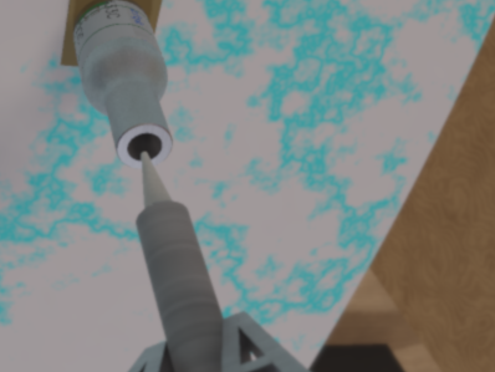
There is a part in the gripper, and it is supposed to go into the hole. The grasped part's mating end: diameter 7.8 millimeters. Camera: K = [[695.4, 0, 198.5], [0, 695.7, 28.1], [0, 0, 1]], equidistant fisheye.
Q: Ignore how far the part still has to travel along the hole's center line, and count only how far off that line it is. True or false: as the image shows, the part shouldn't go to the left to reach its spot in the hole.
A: True
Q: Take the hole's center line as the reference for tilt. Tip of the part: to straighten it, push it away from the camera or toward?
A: Away
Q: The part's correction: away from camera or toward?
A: Away from the camera.
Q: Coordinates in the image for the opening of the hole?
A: (144, 147)
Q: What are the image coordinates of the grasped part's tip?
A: (144, 154)
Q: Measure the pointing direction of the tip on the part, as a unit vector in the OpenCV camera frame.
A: [-0.25, -0.58, 0.77]
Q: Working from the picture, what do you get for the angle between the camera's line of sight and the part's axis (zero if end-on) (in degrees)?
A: 48
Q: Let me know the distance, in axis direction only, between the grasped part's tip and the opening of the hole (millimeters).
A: 7
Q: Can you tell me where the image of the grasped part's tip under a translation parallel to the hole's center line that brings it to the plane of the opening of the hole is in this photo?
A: (139, 136)
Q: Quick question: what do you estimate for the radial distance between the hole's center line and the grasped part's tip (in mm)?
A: 4
